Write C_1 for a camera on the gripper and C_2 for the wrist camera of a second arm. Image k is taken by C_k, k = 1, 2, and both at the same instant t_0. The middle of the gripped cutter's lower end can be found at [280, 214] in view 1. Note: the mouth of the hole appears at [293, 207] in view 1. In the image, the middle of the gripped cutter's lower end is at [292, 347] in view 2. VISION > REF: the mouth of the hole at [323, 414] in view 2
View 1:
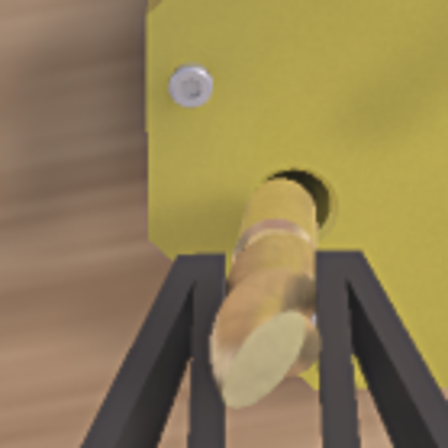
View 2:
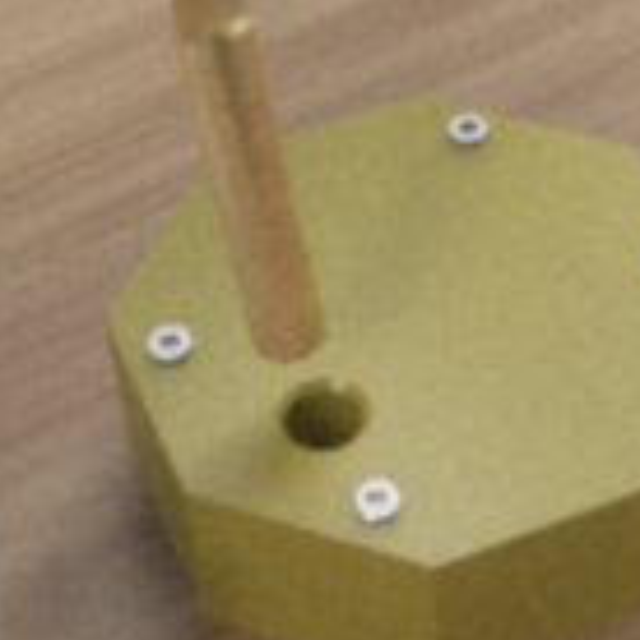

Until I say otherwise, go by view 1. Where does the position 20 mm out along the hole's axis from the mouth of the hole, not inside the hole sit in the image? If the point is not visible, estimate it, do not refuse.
[297, 292]
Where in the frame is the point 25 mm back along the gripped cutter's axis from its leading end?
[277, 243]
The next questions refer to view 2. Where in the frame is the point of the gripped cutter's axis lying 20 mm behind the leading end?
[252, 188]
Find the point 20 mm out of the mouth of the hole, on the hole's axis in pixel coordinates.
[313, 294]
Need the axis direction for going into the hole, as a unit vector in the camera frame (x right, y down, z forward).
[-0.01, 0.70, 0.72]
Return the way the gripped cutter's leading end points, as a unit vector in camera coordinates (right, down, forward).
[0.17, 0.87, 0.45]
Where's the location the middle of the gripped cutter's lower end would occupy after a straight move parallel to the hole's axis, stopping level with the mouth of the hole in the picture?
[297, 397]
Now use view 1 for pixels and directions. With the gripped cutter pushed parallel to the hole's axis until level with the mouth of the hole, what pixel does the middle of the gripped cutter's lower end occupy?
[279, 180]
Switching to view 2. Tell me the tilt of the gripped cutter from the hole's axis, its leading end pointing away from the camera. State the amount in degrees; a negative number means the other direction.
-20
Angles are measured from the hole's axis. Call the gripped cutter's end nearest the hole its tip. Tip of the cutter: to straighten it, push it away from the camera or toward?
Away
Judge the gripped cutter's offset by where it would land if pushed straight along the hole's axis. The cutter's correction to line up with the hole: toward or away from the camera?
Toward
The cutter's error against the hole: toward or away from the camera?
Away
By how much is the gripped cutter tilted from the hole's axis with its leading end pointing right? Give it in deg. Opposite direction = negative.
8
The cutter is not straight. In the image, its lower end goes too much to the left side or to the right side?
right
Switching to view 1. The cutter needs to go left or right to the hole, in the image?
Right
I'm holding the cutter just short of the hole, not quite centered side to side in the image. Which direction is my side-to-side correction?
Rightward.
